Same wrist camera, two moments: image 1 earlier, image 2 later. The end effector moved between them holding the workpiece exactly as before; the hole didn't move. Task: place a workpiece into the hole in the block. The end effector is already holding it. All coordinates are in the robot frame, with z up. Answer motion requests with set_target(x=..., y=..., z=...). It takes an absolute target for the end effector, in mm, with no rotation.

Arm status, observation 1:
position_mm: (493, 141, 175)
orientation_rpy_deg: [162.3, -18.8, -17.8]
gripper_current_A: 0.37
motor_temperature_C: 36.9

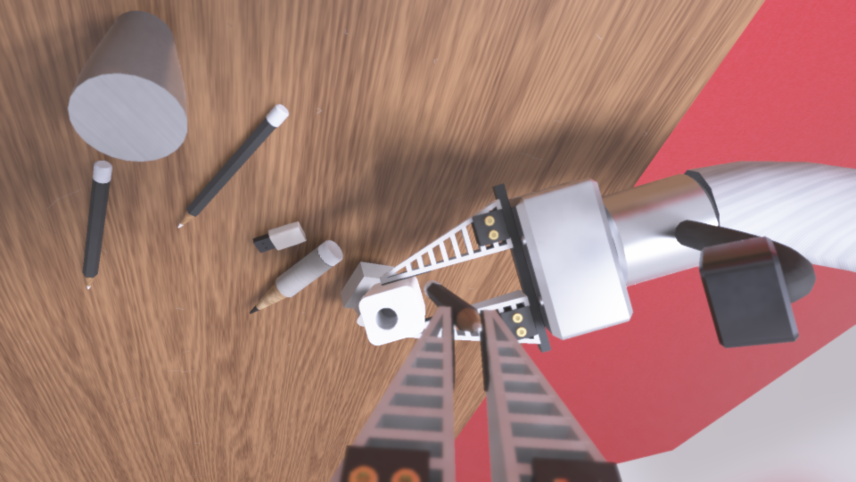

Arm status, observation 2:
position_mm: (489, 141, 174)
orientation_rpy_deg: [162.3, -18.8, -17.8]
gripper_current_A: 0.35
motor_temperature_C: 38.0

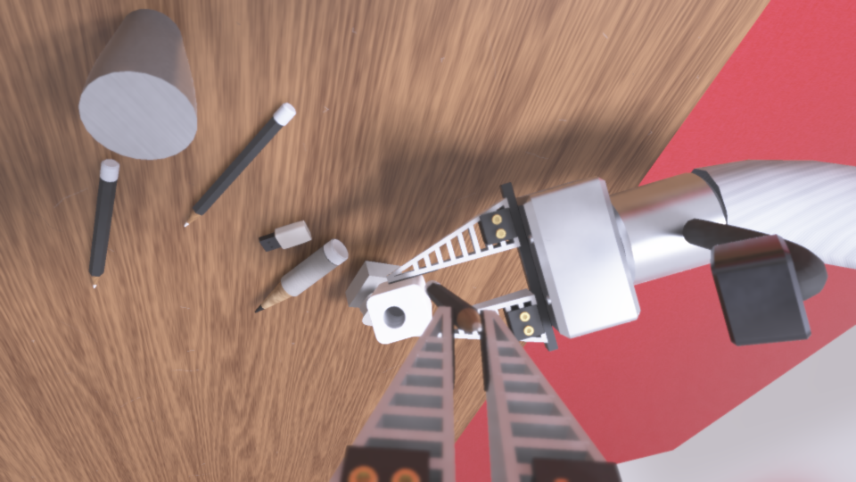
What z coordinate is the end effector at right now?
174 mm
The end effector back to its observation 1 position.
set_target(x=493, y=141, z=175)
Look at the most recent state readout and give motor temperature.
38.0 C
